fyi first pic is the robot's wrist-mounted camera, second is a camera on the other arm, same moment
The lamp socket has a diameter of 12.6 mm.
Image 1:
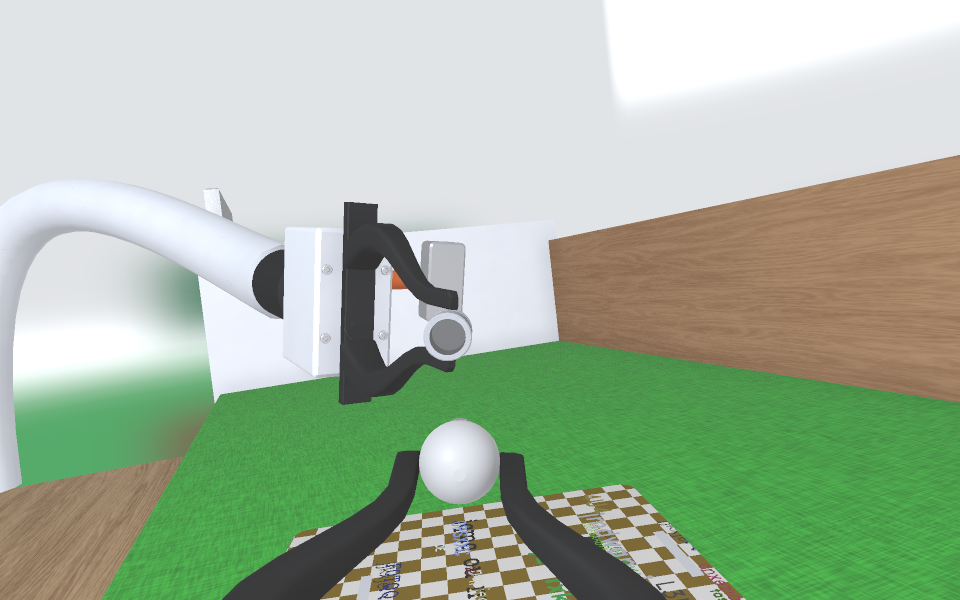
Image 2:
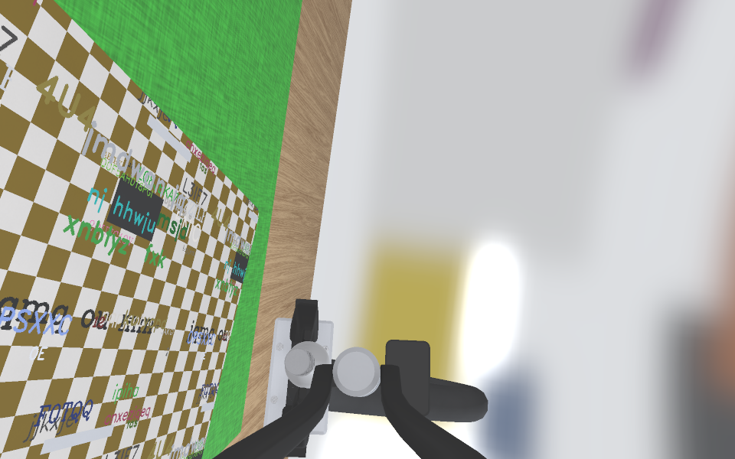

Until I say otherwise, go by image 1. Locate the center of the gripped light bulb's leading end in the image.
(460, 435)

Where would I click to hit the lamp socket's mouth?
(447, 337)

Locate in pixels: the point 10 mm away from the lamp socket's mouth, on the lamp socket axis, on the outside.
(446, 340)

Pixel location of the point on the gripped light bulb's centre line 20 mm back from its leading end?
(459, 454)

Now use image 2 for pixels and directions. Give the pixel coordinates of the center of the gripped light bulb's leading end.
(297, 361)

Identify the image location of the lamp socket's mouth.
(360, 374)

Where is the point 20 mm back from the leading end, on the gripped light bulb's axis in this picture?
(305, 363)

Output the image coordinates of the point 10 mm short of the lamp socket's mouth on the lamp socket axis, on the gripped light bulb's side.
(362, 375)

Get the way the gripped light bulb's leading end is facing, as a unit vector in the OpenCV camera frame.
[-0.06, -0.34, -0.94]

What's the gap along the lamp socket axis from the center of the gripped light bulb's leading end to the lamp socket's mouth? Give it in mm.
Hard to tell from this far: about 10 to 32 mm. A closer look would help.

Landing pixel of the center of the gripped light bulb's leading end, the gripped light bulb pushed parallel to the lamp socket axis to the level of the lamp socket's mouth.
(289, 358)

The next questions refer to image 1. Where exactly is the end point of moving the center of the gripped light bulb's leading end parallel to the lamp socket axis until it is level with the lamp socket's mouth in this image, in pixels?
(461, 422)

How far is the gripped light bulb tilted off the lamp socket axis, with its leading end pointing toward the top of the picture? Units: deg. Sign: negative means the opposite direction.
0

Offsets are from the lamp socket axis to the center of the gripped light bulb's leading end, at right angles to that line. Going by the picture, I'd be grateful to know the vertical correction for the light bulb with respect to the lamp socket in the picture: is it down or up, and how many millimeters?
Up, 29.8 mm

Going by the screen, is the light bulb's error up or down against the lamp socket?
The error is down on the screen.

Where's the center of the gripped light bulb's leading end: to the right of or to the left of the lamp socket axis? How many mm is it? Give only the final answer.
4.7 mm right

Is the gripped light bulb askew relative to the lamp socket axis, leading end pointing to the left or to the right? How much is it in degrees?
1 degree left

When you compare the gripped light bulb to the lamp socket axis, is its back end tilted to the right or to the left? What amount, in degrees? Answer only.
1 degree right

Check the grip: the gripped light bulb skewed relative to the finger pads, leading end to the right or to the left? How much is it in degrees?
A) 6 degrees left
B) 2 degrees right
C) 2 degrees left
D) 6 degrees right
C

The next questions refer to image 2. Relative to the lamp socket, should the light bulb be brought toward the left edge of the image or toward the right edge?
It should be brought toward the right edge.

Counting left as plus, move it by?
-29.5 mm
